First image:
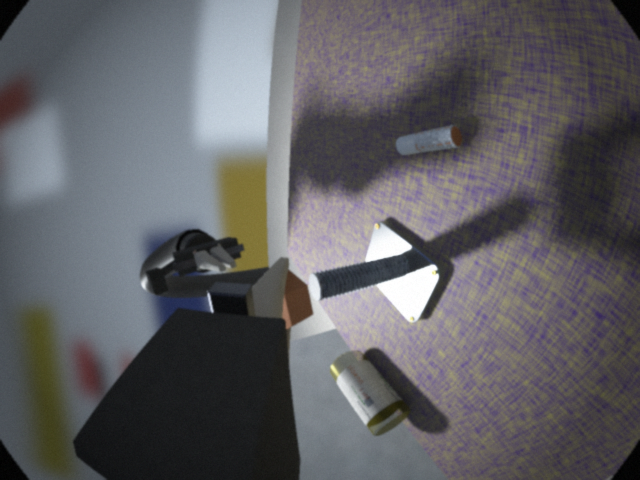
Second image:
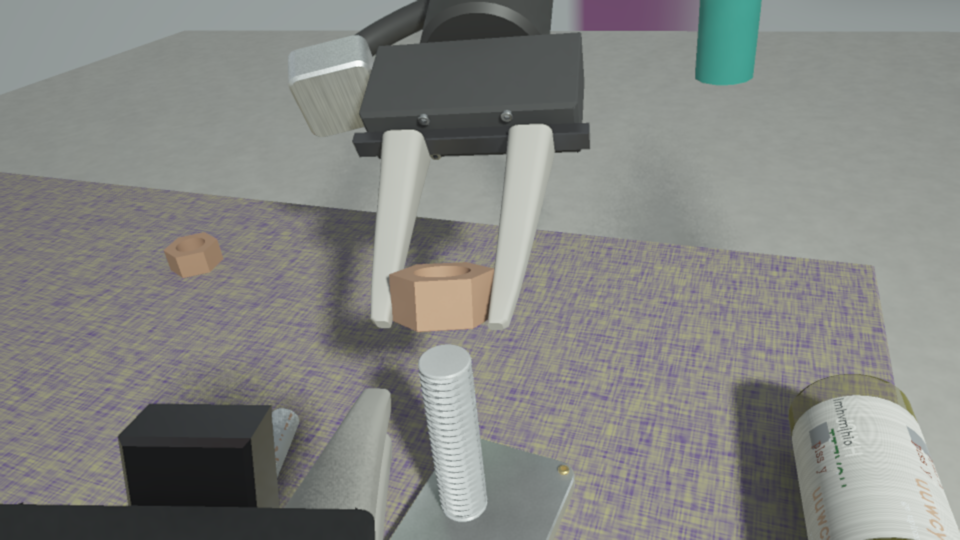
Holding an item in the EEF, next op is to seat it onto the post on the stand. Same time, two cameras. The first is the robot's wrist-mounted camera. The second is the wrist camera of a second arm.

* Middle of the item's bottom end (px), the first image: [294, 296]
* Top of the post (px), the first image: [314, 287]
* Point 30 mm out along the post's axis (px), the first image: [270, 296]
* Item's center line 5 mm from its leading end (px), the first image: [287, 299]
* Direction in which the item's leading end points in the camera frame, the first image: [0.70, -0.20, 0.69]
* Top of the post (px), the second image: [444, 360]
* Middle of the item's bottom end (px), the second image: [444, 318]
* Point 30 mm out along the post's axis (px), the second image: [434, 291]
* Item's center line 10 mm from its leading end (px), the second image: [443, 290]
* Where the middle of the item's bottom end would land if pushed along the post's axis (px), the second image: [449, 353]
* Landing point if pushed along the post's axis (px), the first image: [317, 291]
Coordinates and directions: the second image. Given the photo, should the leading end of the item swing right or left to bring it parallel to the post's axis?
Right
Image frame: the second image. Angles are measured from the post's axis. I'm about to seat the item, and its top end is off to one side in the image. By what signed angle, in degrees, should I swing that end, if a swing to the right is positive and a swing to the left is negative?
-4.8°
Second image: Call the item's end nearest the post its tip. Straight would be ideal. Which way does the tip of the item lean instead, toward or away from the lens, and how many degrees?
Toward the lens, 20.4°
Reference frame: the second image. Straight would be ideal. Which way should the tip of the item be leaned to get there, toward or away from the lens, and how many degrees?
Away from the lens, 20.4°
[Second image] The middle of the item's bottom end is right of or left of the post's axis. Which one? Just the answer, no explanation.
Right
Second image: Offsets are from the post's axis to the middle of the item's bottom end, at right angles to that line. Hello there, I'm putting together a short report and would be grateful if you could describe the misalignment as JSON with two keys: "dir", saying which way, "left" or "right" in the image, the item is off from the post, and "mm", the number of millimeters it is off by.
{"dir": "right", "mm": 2.2}
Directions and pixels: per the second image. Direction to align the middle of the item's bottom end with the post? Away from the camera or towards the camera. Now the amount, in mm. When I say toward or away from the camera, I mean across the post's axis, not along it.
3.6 mm towards
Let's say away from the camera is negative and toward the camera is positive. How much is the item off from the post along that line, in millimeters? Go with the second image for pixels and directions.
-3.6 mm
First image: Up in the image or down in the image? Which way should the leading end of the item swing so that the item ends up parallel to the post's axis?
Down
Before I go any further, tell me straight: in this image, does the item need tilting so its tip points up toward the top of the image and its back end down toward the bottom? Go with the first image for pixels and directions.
No
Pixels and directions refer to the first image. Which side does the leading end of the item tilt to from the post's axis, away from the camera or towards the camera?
Away
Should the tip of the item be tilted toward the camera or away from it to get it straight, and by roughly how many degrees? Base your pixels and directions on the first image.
Toward the camera, 18.7°
